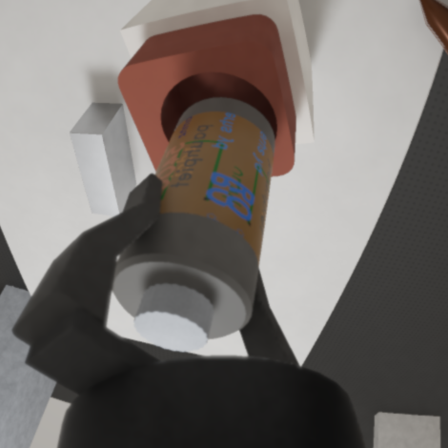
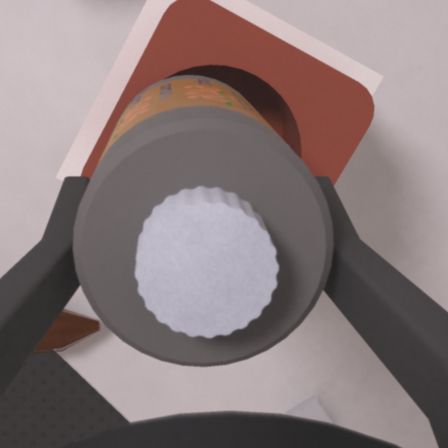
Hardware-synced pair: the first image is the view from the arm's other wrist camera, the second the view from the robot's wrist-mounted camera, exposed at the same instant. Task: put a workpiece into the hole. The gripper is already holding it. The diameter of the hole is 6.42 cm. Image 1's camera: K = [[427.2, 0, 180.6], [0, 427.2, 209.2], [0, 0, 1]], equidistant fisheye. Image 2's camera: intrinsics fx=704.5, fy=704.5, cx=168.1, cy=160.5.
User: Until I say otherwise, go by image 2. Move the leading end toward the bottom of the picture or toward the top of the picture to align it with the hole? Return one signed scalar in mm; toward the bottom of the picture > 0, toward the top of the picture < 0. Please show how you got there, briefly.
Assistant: Leading end at [188, 151], hole at [212, 154]
Gap along the axis ≈ 2.0 mm
Pushed straight in, it lands at [188, 150]
Its miss has a component of 4.5 px toward the top of the picture
Scale that way ≈ 2.74 px/mm
Offset = 4.5 / 2.74 = 1.6 mm
=> +1.6
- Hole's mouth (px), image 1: [217, 125]
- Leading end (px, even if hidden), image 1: [225, 139]
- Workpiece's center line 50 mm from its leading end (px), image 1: [208, 201]
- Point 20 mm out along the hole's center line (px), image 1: [211, 146]
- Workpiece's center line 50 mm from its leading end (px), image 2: [193, 184]
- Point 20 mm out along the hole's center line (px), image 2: [215, 166]
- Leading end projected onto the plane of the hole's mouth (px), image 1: [226, 137]
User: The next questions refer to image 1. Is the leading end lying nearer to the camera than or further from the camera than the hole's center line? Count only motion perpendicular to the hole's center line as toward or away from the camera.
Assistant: Further
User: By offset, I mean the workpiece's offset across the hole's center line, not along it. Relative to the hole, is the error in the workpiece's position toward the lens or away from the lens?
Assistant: Away from the lens
